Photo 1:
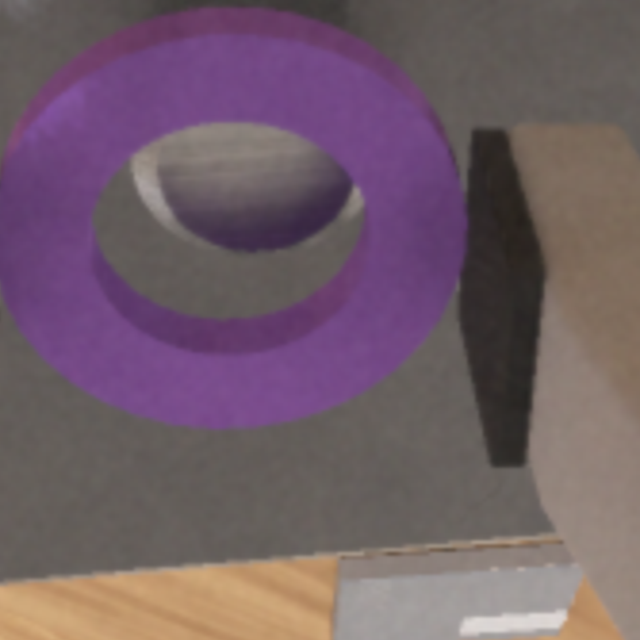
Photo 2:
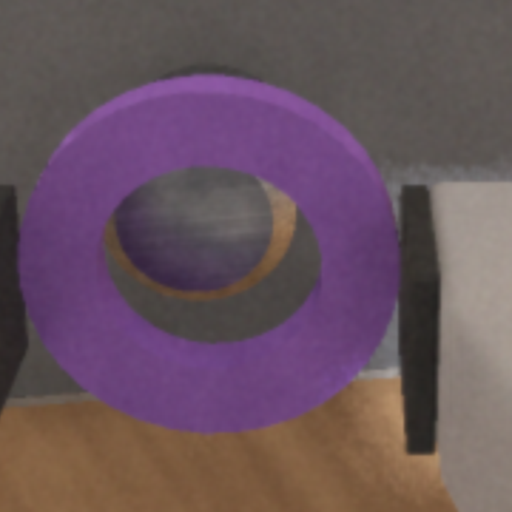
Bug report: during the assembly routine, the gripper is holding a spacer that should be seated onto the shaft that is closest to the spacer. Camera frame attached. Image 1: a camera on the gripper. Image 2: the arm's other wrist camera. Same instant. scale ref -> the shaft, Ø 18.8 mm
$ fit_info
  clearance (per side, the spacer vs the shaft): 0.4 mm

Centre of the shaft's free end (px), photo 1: (257, 170)
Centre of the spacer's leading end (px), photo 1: (228, 208)
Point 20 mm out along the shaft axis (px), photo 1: (269, 341)
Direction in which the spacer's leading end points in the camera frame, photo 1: [-0.04, -0.44, 0.90]
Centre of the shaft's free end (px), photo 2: (194, 221)
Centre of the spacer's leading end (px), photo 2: (213, 247)
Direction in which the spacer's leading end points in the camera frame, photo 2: [0.00, -0.32, 0.95]
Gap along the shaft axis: 5.1 mm
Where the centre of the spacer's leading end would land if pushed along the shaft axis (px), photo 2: (218, 222)
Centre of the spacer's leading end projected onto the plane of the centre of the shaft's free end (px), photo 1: (227, 169)

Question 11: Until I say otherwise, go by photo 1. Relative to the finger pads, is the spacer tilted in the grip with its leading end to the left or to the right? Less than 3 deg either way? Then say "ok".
ok

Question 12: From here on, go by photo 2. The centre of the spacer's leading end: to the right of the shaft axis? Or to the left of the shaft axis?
Right

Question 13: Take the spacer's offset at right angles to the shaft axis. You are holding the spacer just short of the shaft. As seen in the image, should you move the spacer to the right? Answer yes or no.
No
